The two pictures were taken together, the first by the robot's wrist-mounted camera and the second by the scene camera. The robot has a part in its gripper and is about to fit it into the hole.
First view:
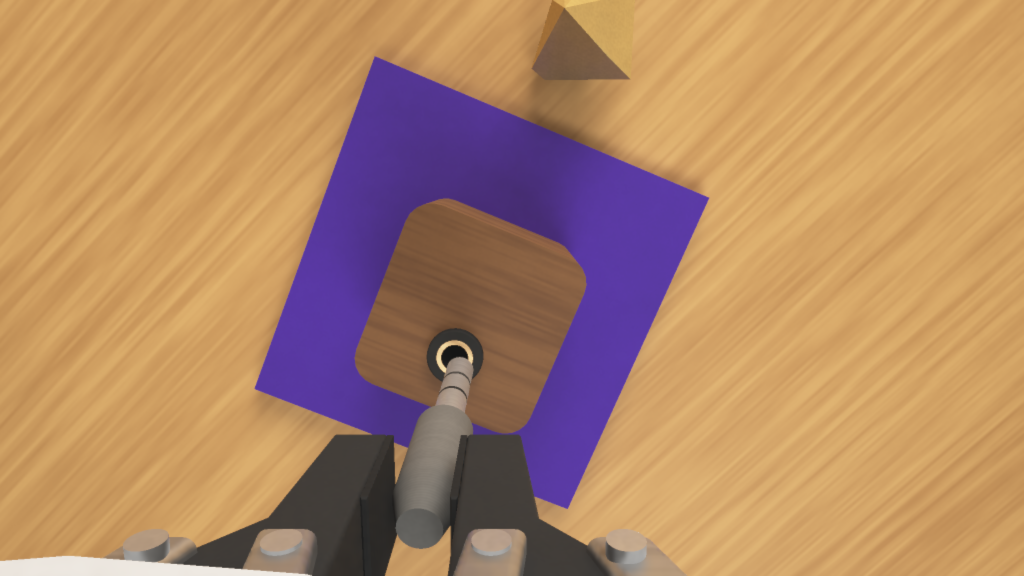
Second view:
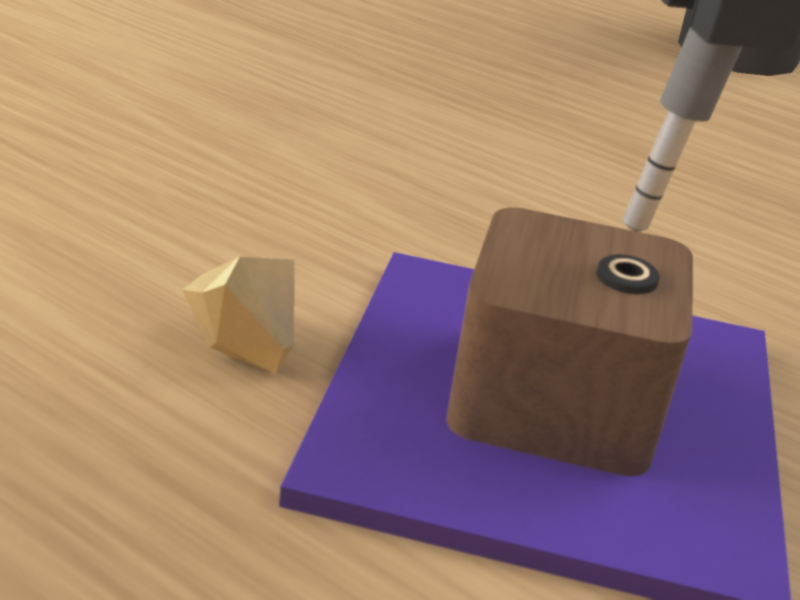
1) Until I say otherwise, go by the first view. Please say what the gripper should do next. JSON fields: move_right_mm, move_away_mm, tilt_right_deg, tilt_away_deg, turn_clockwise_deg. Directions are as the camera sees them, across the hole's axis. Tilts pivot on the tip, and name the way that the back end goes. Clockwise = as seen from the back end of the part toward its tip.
{"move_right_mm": -2.0, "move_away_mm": 1.0, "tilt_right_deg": 0, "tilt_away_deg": -8, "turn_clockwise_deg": 0}
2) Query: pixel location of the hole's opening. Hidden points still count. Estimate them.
(454, 358)
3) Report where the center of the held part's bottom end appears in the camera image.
(460, 367)
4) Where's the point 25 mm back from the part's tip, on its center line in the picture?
(447, 418)
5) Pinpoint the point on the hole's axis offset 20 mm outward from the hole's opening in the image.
(447, 381)
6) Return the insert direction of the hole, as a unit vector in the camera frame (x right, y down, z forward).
[0.00, -0.16, 0.99]
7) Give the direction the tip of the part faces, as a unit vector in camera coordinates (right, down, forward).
[0.03, -0.30, 0.95]
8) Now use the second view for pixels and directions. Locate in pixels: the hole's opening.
(629, 269)
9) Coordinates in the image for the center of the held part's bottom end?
(634, 226)
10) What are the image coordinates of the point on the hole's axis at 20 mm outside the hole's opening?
(649, 193)
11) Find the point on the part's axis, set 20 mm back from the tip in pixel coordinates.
(667, 149)
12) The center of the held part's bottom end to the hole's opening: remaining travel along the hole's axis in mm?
10 mm
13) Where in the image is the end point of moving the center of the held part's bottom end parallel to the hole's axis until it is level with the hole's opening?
(624, 264)
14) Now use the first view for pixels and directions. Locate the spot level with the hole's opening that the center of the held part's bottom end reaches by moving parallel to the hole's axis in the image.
(463, 356)
